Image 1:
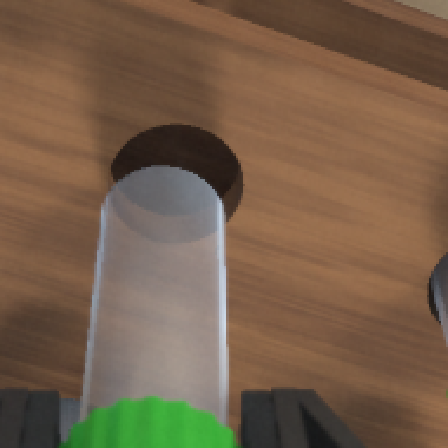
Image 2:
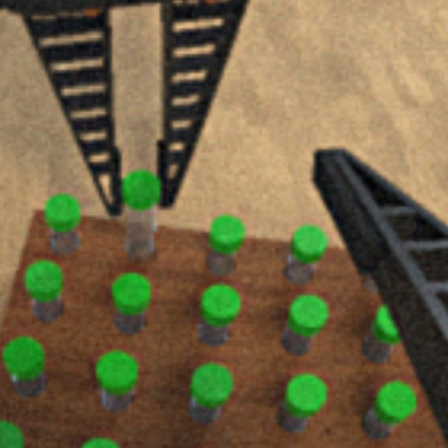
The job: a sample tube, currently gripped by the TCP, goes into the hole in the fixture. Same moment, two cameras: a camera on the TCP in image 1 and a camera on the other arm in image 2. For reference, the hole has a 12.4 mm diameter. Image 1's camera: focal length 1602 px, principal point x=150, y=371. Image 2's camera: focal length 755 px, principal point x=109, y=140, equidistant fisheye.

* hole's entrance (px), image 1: x=175, y=185
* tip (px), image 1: x=163, y=215
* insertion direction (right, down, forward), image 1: [0.00, -0.58, 0.81]
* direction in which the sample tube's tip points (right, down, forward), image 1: [0.03, -0.60, 0.80]
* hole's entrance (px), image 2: x=142, y=253
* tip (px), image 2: x=140, y=248
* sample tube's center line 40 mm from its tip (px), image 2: x=140, y=188
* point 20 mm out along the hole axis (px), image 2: x=143, y=224
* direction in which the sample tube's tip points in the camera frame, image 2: [0.03, 0.66, 0.75]
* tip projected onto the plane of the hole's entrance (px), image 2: x=139, y=254
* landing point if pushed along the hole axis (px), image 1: x=162, y=190
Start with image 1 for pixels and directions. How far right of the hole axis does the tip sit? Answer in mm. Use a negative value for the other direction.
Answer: -1.2
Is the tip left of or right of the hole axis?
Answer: left
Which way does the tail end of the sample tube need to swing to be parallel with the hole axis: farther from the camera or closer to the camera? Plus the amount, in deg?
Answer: closer, 1.1°
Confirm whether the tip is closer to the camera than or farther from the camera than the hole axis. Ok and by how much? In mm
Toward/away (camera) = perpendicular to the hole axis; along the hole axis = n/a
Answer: farther, 0.5 mm
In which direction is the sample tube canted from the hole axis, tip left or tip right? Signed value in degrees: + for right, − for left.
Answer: 1.7
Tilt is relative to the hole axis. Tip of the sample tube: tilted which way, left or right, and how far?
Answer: 1.7° to the right
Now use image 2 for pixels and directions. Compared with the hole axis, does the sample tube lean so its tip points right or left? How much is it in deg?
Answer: right, 1.4°
